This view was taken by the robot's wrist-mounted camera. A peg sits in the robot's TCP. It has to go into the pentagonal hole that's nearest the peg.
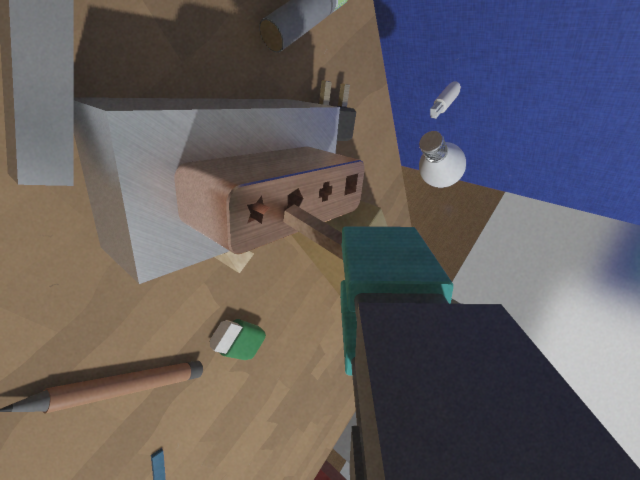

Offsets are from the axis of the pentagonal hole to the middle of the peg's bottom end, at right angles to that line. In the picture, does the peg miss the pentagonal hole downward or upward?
It misses downward in the picture.

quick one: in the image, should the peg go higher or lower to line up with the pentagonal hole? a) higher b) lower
a

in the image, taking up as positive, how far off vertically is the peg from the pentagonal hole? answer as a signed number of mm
-6 mm

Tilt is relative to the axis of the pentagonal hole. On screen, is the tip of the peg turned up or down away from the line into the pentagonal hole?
up

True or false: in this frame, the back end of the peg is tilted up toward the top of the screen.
False

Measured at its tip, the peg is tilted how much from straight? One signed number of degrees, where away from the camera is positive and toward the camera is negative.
-4°

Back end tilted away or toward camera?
away

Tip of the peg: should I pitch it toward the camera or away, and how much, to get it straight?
Away, 4°
